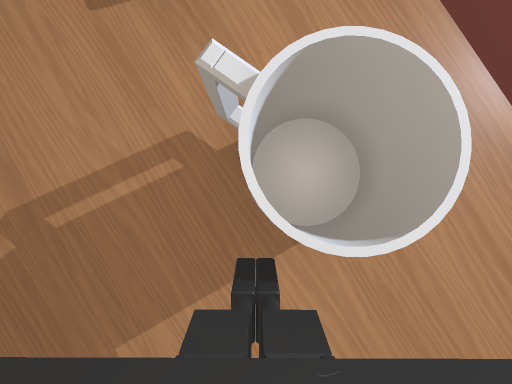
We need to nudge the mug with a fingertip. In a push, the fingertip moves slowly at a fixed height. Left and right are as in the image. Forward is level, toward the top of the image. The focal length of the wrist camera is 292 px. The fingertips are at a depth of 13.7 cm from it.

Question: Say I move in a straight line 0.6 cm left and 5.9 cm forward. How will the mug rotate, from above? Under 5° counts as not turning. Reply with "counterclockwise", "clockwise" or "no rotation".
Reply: clockwise

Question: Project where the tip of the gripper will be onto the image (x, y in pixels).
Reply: (242, 155)

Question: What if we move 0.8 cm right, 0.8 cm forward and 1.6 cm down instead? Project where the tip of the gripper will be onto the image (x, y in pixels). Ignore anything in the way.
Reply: (269, 256)

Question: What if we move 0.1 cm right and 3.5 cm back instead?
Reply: (256, 354)
